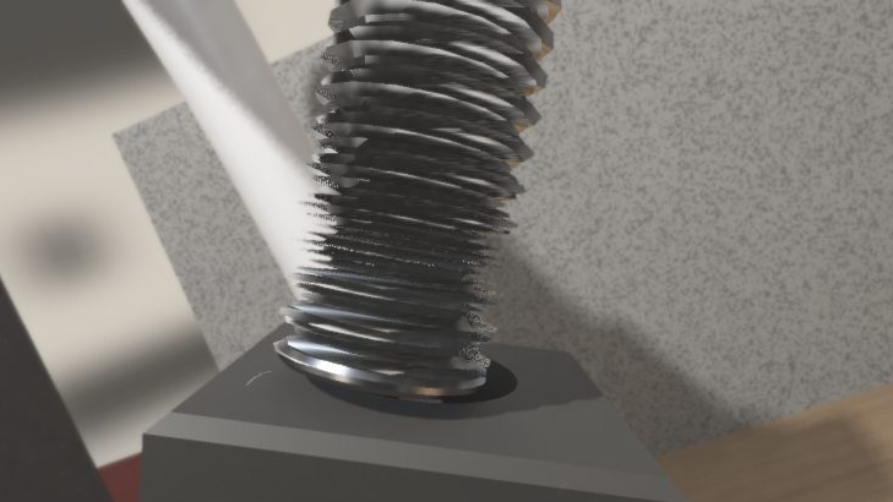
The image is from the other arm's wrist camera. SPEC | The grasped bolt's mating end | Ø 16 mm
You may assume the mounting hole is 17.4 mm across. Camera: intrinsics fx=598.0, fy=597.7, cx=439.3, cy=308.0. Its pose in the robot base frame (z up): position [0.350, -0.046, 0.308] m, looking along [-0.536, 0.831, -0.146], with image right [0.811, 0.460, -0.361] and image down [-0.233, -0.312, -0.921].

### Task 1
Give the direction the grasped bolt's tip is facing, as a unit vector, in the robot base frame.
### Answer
[-0.42, -0.32, -0.85]
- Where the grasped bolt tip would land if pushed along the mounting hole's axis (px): (379, 383)
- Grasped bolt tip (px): (381, 371)
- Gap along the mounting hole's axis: 1.0 mm
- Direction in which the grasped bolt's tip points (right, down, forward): [-0.18, 0.98, 0.08]
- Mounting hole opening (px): (414, 365)
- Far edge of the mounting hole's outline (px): (415, 340)

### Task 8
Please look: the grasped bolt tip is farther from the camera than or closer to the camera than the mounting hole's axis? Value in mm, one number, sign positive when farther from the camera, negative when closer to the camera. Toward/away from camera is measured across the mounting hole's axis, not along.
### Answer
-5.8

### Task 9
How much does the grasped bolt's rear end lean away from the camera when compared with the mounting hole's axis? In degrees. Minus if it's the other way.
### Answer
+6

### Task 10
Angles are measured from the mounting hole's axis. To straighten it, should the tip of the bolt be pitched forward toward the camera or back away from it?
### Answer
The tip should be pitched back away from the camera.

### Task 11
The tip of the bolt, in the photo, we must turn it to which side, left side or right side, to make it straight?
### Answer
right

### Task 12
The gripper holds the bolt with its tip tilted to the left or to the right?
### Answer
The tip is tilted to the left.
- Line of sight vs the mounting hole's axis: 74 degrees
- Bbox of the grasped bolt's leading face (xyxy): [281, 348, 477, 399]
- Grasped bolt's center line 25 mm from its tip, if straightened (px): (425, 9)

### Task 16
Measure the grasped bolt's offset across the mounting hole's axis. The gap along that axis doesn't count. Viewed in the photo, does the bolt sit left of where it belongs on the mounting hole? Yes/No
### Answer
Yes

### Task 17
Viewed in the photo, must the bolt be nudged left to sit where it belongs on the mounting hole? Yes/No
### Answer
No

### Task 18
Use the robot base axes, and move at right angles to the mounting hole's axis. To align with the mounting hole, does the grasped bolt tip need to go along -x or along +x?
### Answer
-x
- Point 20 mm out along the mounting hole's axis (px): (447, 119)
